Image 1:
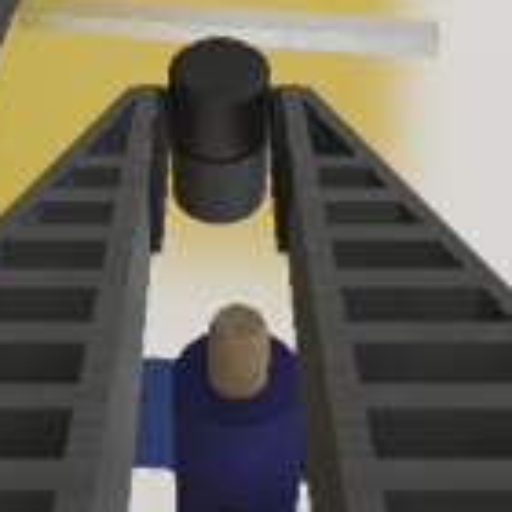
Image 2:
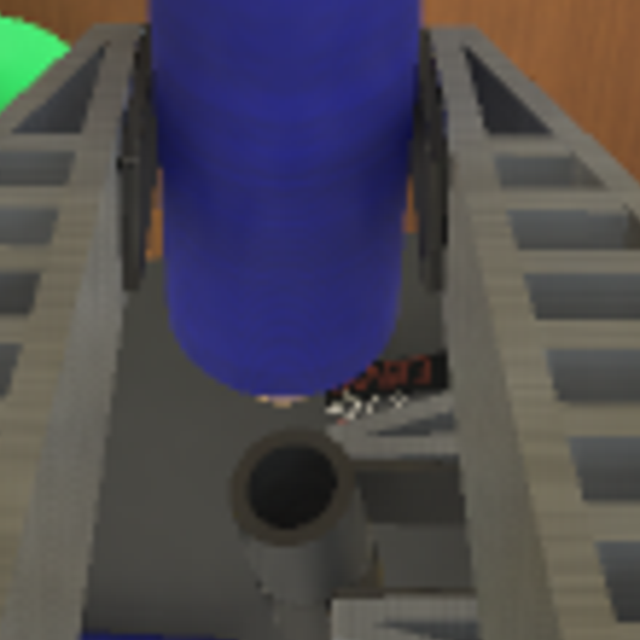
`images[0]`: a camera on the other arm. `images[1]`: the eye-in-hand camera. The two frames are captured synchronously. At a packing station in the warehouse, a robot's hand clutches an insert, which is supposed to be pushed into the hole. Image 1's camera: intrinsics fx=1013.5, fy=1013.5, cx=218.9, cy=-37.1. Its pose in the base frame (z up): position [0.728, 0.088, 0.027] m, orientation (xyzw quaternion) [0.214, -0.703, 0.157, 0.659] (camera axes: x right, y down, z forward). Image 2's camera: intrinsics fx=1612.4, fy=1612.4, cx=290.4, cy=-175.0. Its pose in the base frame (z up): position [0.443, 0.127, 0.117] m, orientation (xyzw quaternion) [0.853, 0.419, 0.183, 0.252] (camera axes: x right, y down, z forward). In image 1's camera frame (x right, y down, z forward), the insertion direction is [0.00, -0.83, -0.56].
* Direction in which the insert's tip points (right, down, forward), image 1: [0.00, -0.92, -0.40]
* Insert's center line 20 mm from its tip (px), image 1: x=237, y=413
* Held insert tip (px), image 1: x=238, y=321
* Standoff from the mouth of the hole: 26 mm
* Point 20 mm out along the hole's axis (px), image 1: x=219, y=276
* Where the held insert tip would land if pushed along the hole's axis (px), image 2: x=326, y=508
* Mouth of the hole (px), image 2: x=291, y=485
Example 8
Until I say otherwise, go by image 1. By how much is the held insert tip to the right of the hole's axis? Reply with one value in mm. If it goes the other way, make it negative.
+3
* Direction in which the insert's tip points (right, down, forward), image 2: [-0.01, 0.80, 0.60]
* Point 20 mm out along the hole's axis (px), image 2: x=257, y=380
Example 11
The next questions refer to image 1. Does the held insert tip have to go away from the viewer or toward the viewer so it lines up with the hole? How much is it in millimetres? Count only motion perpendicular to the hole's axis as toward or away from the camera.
4 mm away
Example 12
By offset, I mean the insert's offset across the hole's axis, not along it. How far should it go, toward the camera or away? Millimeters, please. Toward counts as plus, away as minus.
-4 mm
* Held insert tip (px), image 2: x=282, y=366
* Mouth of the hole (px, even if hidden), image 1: x=219, y=188
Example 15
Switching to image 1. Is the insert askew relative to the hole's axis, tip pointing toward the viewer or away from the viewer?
Away
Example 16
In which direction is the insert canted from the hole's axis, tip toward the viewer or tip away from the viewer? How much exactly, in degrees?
11 degrees away
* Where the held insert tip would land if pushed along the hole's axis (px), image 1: x=240, y=208
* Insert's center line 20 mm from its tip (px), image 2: x=283, y=236
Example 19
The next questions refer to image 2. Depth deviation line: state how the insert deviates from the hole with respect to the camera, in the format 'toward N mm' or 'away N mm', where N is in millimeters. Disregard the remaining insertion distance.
toward 4 mm
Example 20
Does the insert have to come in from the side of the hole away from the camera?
No
